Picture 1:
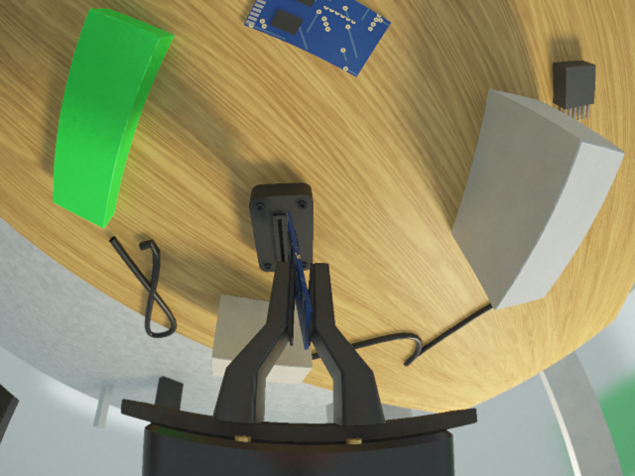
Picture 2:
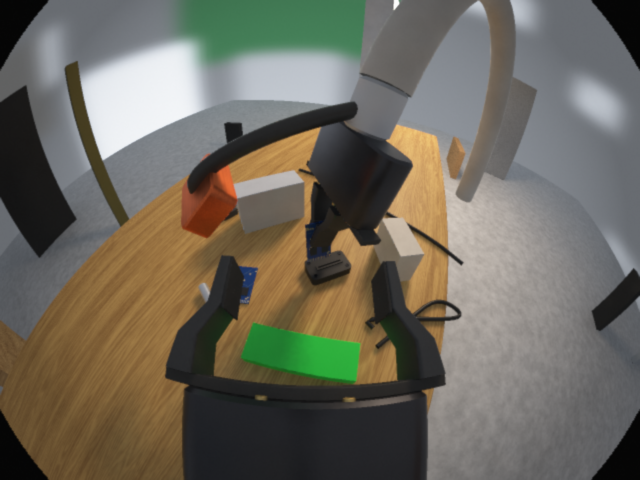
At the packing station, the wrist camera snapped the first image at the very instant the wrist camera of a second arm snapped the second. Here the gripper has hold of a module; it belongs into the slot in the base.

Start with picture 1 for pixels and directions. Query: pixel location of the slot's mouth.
(281, 241)
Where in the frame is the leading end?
(288, 235)
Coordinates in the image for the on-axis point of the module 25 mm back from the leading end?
(296, 274)
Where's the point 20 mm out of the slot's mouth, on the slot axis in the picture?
(281, 269)
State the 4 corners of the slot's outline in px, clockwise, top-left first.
(277, 219), (281, 219), (285, 261), (281, 261)
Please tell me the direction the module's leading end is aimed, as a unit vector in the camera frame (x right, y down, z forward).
[-0.20, -0.65, 0.74]
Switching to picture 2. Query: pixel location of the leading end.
(319, 258)
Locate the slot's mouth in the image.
(329, 263)
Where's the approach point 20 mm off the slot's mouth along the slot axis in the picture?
(330, 252)
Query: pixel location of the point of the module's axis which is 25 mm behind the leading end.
(318, 242)
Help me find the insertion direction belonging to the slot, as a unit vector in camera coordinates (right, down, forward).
[-0.05, 0.71, 0.70]
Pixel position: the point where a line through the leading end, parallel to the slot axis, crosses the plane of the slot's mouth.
(318, 264)
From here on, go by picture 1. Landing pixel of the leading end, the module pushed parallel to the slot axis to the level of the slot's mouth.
(288, 223)
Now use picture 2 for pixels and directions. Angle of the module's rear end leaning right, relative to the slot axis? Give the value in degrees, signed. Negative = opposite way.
-3
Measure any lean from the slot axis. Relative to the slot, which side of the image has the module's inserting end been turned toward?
Right
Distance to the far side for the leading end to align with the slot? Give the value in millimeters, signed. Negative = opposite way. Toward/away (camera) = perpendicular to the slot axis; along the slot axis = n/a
+2.2
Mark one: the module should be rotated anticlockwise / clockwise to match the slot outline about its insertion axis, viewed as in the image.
anticlockwise
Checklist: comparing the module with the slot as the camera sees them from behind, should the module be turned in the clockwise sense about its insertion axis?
No
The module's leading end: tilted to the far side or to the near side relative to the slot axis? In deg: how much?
6° to the near side
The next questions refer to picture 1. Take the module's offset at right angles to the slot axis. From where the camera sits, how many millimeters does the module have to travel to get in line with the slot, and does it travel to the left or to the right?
3.7 mm, to the left
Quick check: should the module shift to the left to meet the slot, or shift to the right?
It should shift to the left.
